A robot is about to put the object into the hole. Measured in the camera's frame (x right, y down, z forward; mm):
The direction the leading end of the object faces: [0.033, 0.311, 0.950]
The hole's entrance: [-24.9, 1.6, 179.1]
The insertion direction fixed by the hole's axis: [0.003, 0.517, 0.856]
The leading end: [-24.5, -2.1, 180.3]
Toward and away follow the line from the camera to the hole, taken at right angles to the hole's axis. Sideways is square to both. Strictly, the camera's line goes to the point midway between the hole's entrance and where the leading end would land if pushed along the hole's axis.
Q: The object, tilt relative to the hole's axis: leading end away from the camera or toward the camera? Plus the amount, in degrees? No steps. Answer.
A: away, 12 degrees
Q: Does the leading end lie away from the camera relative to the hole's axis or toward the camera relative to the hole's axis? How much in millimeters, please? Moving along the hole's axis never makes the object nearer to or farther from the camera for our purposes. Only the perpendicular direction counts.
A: away, 4 mm
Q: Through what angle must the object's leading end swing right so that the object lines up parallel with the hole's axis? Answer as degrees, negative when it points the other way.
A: -5
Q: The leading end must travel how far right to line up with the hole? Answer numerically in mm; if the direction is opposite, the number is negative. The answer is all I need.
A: -1
